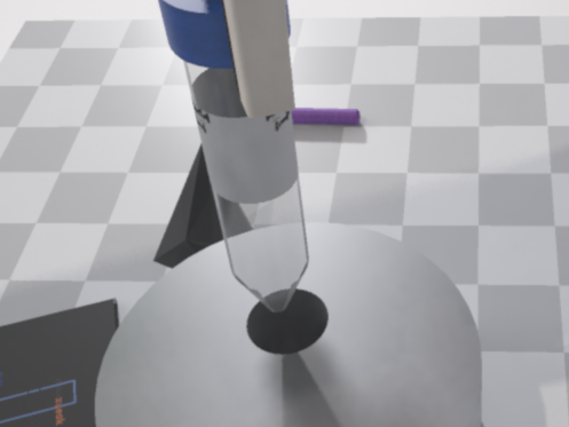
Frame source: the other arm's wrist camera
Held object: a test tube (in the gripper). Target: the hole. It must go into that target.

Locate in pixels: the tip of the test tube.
(277, 305)

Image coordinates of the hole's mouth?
(287, 320)

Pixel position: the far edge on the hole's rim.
(279, 290)

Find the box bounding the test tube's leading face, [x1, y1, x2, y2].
[268, 298, 286, 312]

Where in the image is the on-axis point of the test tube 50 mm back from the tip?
(254, 173)

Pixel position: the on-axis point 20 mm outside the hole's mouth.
(275, 276)

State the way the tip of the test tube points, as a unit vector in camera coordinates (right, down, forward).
[-0.02, 0.67, 0.74]

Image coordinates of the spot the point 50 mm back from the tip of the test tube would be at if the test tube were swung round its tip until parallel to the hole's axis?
(241, 176)

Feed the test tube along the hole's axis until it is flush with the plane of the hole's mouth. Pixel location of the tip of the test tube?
(281, 319)

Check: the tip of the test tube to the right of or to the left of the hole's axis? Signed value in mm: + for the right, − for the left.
-1.5
